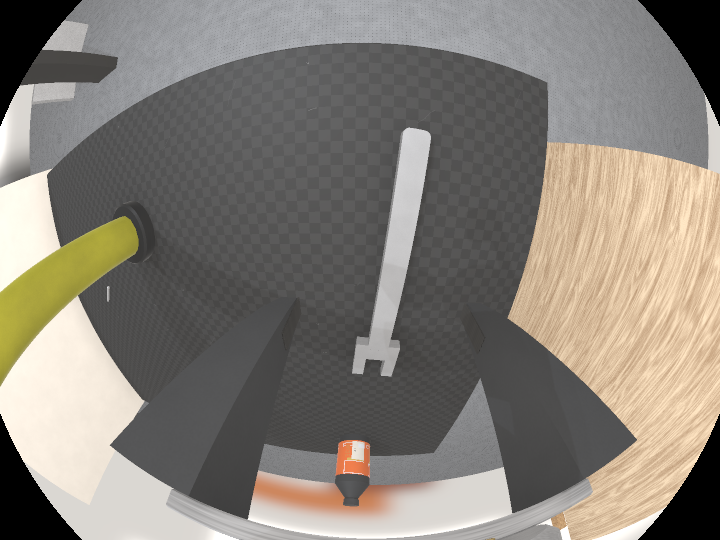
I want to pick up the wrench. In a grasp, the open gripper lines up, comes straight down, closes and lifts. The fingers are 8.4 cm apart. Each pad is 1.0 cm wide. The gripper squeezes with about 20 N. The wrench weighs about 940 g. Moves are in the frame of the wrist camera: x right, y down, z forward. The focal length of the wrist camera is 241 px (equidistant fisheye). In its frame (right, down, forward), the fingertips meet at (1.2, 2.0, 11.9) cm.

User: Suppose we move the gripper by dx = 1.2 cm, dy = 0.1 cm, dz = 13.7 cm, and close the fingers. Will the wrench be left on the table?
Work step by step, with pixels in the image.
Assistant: Open fingertips: (342, 288) and (420, 290)
Their height above the table: 0.7 cm
Way in: clear.
The fingers overlap it by 0.8 cm from their tips.
Width at the pads: 2.5 cm
Once gripped, the pads press on it about 5° from head-on.
Weight: about 940 g
Center of mass: (389, 289), 0.0 cm horizontally from the middle of where it's gripped
The pads can hold that.
Answer: No
